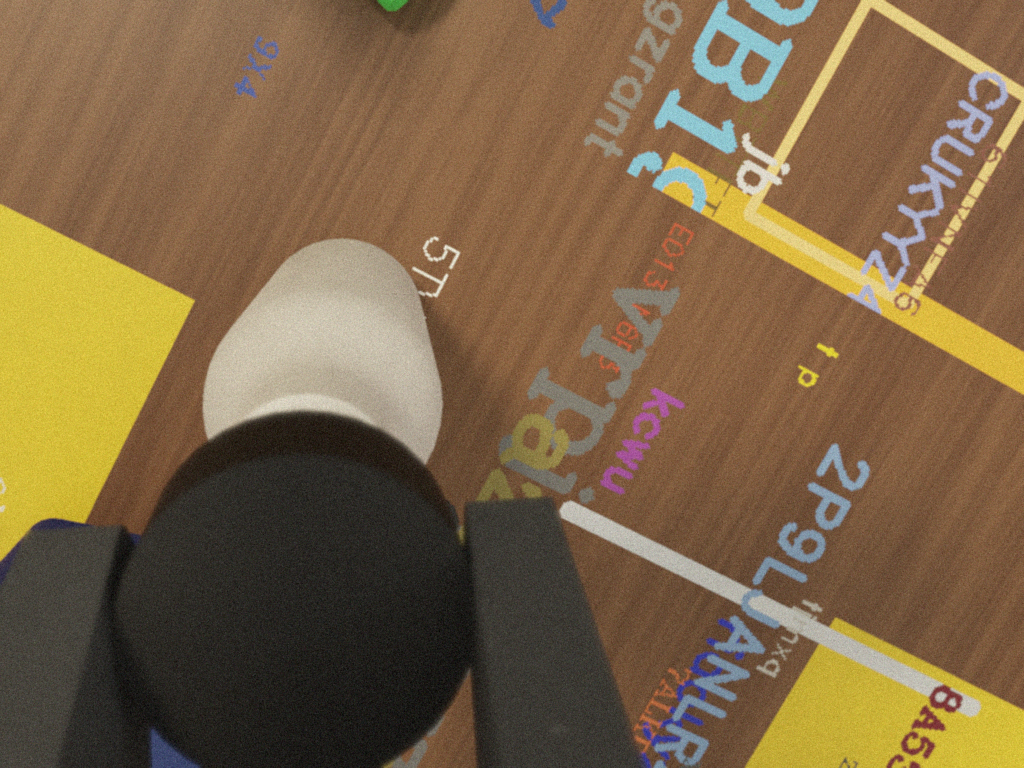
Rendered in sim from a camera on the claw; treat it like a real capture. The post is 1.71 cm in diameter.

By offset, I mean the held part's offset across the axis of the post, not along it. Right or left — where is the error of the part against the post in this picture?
Right
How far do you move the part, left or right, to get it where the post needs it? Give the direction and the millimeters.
1.0 mm left
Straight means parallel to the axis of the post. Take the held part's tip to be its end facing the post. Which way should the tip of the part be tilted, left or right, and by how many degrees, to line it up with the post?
Right, 2.5 degrees
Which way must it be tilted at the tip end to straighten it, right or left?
right
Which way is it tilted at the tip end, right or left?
left
